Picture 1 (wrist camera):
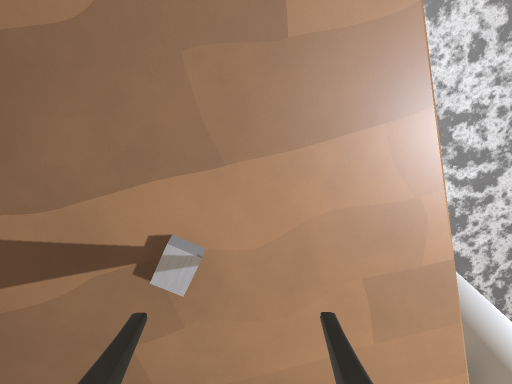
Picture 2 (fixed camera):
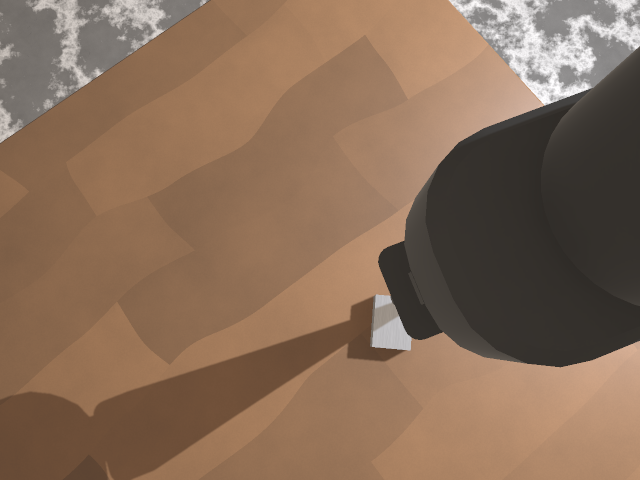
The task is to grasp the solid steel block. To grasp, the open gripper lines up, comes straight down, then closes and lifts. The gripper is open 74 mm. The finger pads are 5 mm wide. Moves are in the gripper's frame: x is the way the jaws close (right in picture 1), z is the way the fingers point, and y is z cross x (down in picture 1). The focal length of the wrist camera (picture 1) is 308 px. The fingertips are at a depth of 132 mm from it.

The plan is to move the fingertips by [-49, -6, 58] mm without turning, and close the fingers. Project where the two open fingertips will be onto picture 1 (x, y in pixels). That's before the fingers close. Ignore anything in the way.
[96, 241] and [220, 240]

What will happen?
It slips out as the fingers close.

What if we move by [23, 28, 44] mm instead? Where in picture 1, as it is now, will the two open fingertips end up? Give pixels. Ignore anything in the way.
[215, 303] and [341, 302]
